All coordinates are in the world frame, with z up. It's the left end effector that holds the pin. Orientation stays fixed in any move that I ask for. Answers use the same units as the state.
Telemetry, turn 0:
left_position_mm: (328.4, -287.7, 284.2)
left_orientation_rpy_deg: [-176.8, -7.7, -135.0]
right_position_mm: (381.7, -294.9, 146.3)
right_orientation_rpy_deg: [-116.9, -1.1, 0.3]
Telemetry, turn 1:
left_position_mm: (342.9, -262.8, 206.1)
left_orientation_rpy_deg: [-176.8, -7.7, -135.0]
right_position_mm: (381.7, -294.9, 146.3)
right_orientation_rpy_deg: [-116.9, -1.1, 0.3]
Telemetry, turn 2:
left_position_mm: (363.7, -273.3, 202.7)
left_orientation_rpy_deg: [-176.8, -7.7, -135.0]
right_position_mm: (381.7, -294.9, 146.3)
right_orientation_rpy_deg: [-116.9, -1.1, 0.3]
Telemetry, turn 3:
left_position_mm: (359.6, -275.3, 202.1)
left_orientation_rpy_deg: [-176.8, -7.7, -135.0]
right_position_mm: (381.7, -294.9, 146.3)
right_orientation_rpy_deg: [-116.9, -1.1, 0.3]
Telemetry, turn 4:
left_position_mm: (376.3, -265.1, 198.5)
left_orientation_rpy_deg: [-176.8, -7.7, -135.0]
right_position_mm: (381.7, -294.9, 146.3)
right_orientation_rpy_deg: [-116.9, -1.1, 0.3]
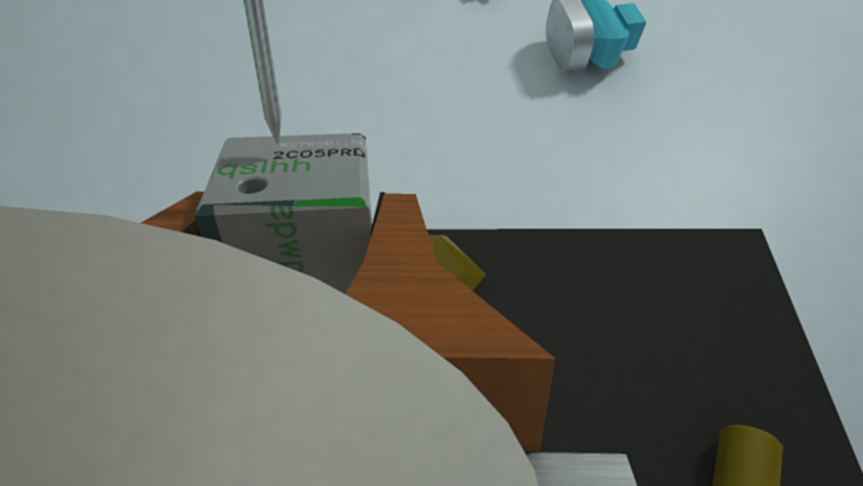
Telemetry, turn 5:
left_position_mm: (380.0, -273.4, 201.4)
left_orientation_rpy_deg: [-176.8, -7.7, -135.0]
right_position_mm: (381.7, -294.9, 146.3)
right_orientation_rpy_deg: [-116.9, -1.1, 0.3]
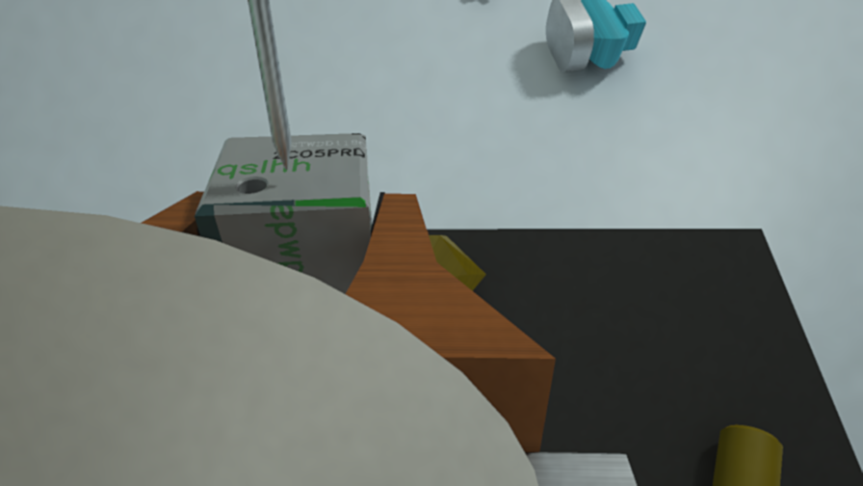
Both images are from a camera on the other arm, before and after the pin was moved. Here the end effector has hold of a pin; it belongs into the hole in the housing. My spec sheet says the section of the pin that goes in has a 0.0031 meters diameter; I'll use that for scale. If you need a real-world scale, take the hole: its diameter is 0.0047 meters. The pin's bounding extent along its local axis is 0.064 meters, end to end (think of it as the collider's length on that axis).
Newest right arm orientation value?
[-116.9, -1.1, 0.3]
